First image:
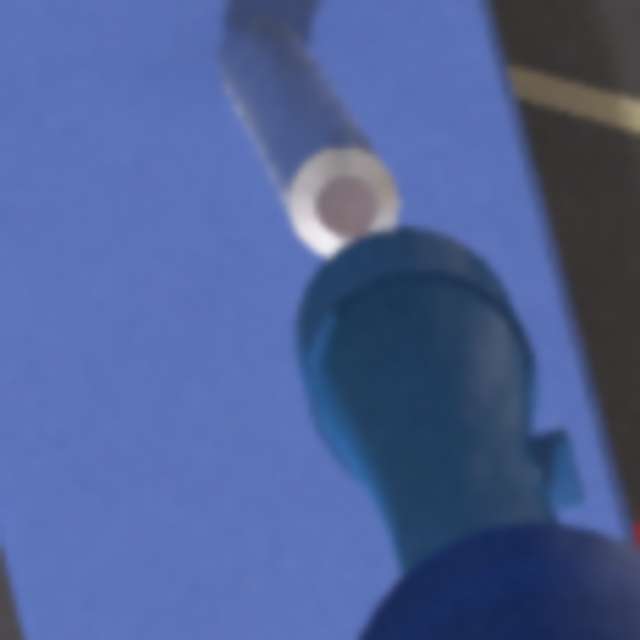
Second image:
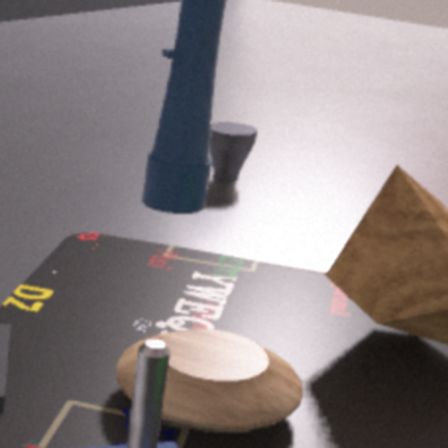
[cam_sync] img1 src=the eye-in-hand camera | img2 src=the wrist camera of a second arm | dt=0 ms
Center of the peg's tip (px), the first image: [346, 207]
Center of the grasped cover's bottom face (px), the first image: [405, 337]
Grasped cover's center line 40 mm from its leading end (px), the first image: [499, 601]
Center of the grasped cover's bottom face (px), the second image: [172, 205]
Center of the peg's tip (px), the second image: [155, 343]
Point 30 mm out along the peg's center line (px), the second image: [174, 195]
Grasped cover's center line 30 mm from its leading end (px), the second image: [199, 26]
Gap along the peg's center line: 0.028 m
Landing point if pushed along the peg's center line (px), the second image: [155, 340]
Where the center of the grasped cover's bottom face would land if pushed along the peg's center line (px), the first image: [346, 232]
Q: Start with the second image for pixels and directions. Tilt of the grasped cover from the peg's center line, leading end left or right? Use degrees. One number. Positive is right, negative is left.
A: -1.2
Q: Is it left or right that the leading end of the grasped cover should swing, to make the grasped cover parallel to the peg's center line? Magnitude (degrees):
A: Right, 1.2°
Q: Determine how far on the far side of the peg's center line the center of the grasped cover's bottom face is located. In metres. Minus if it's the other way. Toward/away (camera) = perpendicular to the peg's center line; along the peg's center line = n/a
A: 0.001
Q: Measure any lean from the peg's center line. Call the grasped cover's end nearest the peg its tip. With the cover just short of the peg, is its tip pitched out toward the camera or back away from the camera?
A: Out toward the camera
